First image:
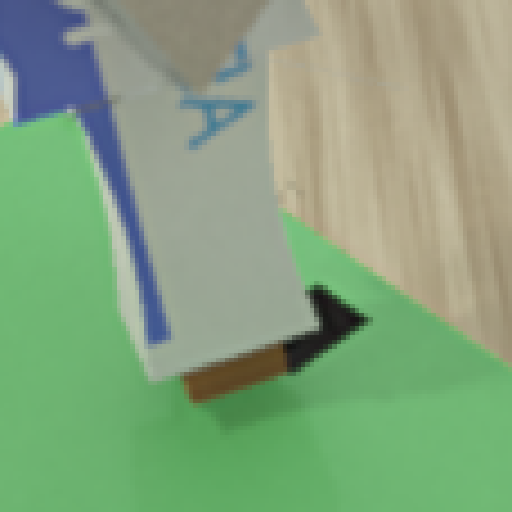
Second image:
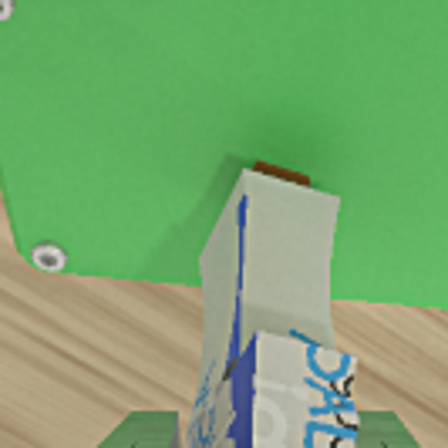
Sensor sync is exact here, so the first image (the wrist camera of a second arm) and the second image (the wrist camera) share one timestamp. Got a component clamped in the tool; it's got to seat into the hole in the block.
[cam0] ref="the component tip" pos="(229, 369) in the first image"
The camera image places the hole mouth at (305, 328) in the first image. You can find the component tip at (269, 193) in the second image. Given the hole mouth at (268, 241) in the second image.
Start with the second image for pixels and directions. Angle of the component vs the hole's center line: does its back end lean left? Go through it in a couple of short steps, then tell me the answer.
Tip at (269, 193)
30 mm back along its center line: (262, 395)
If it were straight, that would be at (225, 392)
The difference has a component of 36.6 px right
At about 9.85 px/mm, that's 36.6 / 9.85 = 3.7 mm
Its back end leans asin(3.7 / 30) = 7° that way, so its tip points left
Answer: No
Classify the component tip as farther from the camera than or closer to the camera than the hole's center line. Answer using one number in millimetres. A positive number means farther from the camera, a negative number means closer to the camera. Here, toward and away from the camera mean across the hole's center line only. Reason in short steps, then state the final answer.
The second image: tip at (269, 193), hole at (268, 241)
The first image: tip at (229, 369), hole at (305, 328)
Let g be the gap along the axis, d the offset away from the second image's camera, and s the offset to the right in the second image
s ≈ -1.2 mm
In the second image it looks -5.6 mm out along the axis: 0.72 g + 0.7 d = -5.6
In the first image it looks -7.2 mm across the axis (right is positive): 0.89 d - 0.46 s = -7.2
Solving: g = 0.7 mm, d = -8.7 mm
Answer: -8.7
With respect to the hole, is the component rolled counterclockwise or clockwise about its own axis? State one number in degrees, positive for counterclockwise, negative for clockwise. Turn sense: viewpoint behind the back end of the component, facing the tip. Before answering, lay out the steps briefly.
Across its tip, its midline runs from (243, 185) to (294, 200)
Matched to the hole, that would run from (242, 193) to (295, 193)
So it's rolled about 22° clockwise
Answer: -22
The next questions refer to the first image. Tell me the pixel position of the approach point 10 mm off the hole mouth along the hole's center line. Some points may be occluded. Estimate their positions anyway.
(297, 247)
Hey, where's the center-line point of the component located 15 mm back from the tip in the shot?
(198, 235)
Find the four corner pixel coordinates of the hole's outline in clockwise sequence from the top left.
(237, 335), (318, 281), (372, 320), (291, 377)
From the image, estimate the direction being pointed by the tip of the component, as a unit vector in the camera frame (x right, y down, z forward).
[0.12, 0.74, 0.67]
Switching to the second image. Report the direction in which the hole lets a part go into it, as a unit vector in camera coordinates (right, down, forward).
[0.12, -0.72, 0.68]
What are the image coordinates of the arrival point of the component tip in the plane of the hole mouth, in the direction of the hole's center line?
(270, 189)
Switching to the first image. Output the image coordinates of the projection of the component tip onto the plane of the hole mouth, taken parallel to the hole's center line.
(230, 375)
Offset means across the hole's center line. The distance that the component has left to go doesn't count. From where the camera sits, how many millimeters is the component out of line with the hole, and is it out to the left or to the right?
7.4 mm, to the left
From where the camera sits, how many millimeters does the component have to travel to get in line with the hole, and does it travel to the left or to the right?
7.4 mm, to the right
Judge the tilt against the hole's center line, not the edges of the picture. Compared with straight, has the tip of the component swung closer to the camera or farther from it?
closer
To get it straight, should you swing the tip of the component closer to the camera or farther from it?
farther
